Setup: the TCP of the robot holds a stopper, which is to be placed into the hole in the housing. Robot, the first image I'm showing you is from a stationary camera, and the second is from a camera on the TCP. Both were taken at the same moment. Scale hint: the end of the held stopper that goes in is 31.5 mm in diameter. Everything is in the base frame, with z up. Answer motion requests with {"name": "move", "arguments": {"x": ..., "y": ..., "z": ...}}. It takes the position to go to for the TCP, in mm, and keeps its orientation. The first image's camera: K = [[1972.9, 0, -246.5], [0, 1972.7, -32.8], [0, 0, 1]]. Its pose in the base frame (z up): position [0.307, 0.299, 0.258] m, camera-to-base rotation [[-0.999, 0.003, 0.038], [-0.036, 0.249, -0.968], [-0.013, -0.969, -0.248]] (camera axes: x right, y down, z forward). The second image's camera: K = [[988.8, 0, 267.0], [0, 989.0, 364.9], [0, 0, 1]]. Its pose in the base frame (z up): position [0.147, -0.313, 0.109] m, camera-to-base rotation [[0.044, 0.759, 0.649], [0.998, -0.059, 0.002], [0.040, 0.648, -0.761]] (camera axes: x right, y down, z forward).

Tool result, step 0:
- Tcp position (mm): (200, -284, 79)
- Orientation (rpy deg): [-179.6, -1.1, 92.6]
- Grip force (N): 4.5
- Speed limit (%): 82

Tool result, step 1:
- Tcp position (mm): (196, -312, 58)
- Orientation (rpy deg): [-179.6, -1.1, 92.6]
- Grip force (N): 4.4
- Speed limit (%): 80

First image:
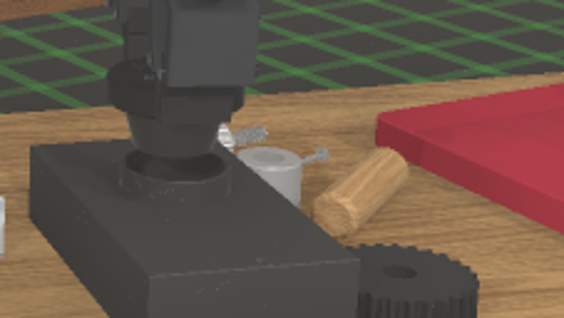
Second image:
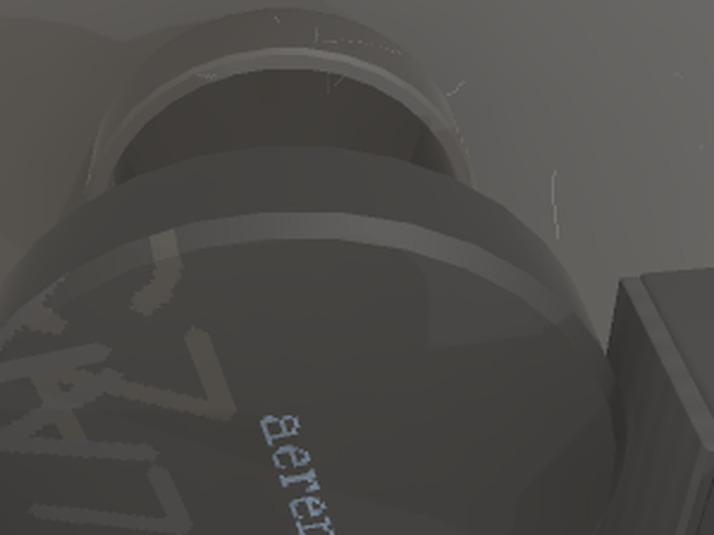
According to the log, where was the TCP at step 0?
(200, -284, 79)
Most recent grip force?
4.4 N
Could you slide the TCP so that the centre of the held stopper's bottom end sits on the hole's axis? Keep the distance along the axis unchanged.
{"name": "move", "arguments": {"x": 195, "y": -311, "z": 58}}
